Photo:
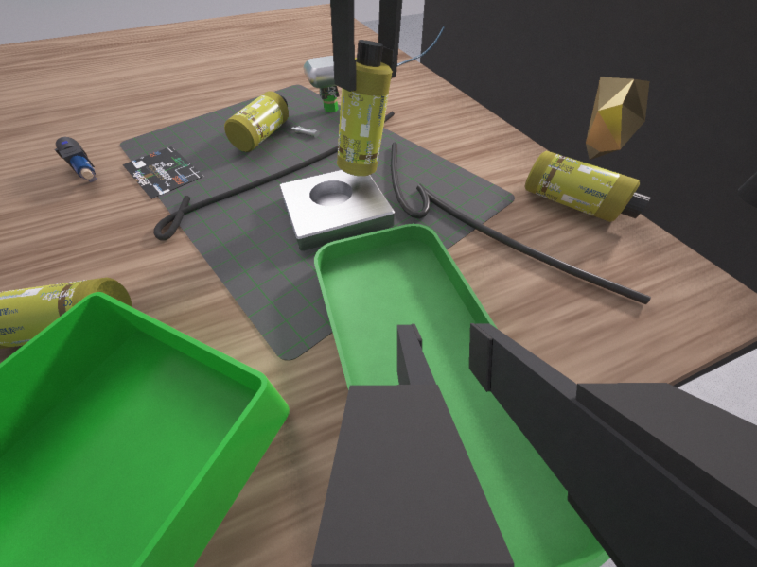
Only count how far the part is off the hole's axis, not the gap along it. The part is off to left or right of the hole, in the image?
Right
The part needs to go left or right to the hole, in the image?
Left
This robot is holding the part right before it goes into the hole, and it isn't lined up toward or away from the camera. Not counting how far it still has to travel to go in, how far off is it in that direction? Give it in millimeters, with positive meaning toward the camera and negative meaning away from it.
-17 mm
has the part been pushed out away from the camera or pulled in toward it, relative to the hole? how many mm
pushed out away from the camera, 17 mm
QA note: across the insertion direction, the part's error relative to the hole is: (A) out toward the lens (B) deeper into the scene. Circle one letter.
B
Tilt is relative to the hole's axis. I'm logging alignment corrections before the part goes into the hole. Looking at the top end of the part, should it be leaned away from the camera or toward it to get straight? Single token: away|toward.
toward
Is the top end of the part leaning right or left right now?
Right
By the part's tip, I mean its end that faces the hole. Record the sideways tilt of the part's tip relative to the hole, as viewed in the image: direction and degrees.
Left, 11°
